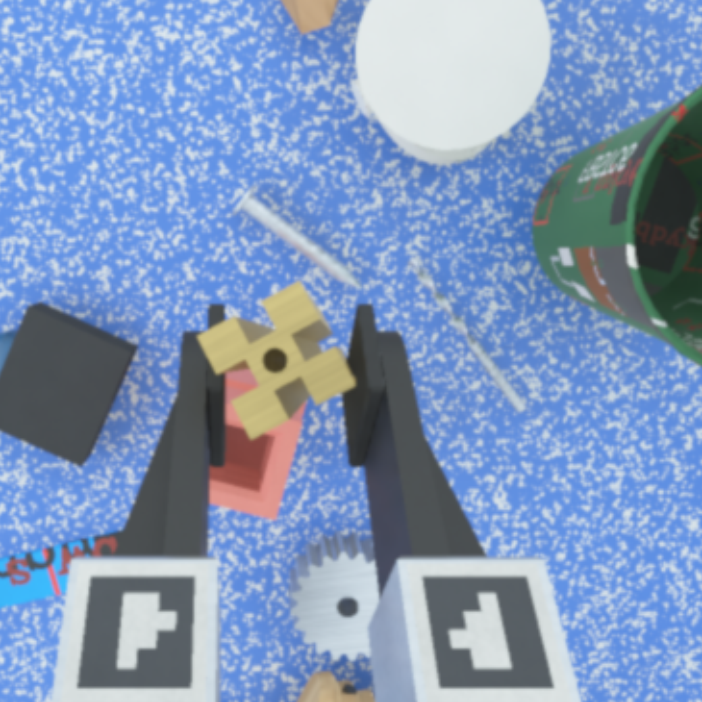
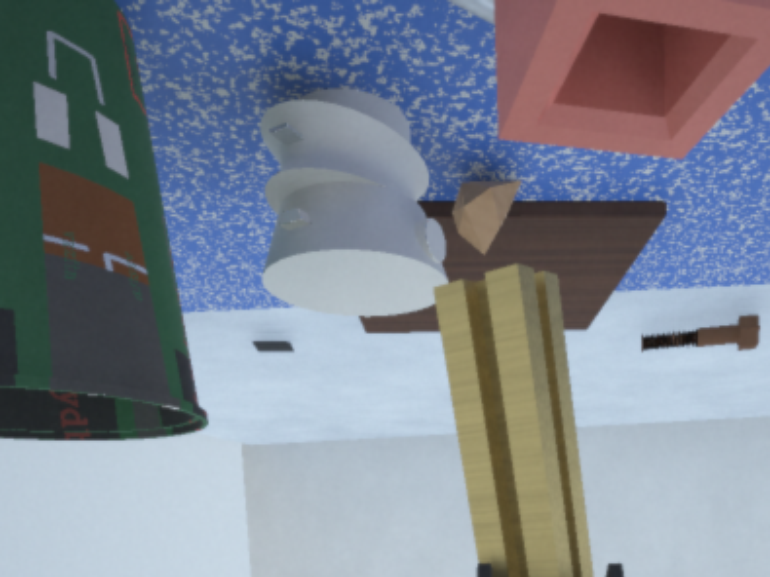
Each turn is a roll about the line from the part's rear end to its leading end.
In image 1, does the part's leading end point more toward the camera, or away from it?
away
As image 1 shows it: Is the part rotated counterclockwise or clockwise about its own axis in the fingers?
counterclockwise
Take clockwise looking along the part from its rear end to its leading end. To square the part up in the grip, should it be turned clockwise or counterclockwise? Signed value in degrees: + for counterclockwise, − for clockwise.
-28
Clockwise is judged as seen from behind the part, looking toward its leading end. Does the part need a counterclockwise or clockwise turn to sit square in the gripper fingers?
clockwise
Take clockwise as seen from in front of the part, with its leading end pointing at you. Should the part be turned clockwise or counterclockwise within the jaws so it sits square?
counterclockwise
